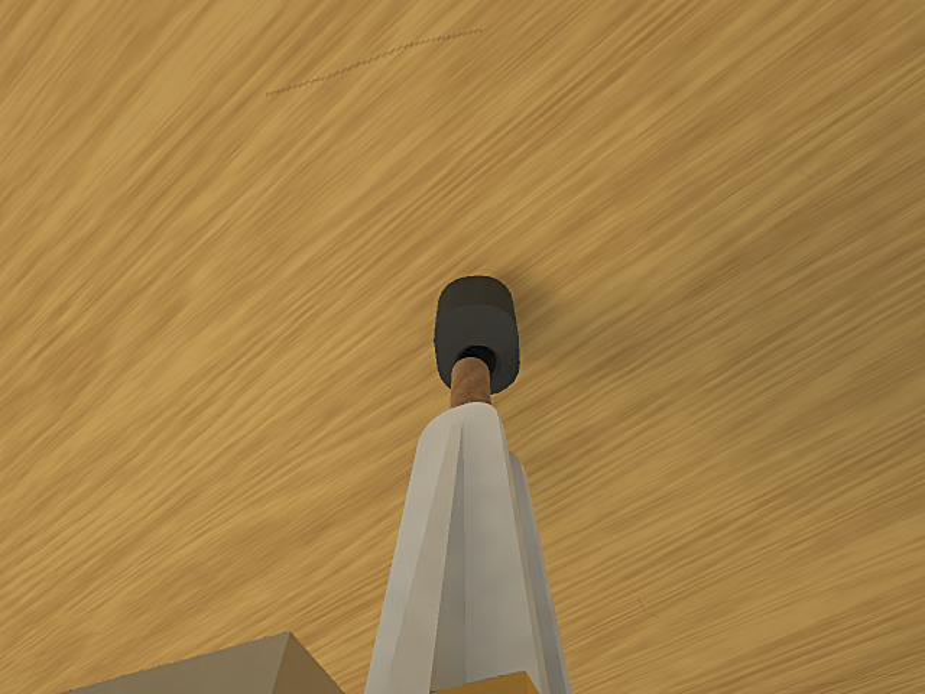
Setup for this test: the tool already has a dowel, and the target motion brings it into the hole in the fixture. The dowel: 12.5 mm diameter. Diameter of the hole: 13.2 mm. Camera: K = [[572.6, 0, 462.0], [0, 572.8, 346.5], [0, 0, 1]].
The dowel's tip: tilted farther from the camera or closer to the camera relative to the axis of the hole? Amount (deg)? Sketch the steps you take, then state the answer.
If it were straight, the dowel would be seen about 31° from end-on
It's seen about 28° from end-on
Its rear end leans 31 - 28 = 3° closer to the camera, so its tip points farther from the camera
Final answer: 3° farther

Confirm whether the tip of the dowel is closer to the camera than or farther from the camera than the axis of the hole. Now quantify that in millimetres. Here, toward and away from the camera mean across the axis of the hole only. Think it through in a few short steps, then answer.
Tip at (470, 371), hole at (478, 364)
Gap along the axis ≈ 2.6 mm
Pushed straight in, it lands at (470, 367)
Its miss has a component of 3.3 px farther from the camera
Scale that way ≈ 2.54 px/mm
Offset = 3.3 / 2.54 = 1.3 mm
Final answer: 1.3 mm farther

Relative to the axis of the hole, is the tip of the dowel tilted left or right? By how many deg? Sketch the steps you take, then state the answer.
Tip at (470, 371)
10 mm back along its center line: (470, 386)
If it were straight, that would be at (470, 387)
The difference has a component of 0.1 px right
At about 3.11 px/mm, that's 0.1 / 3.11 = 0.0 mm
Its rear end leans asin(0.0 / 10) = 0° that way
Final answer: 0°

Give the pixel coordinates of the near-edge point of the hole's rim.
(478, 347)

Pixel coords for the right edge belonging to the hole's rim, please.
(497, 363)

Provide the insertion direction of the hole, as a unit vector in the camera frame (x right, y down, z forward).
[0.01, -0.47, 0.88]

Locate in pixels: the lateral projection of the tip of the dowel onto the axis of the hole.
(478, 368)

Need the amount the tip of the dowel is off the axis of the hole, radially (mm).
2.9
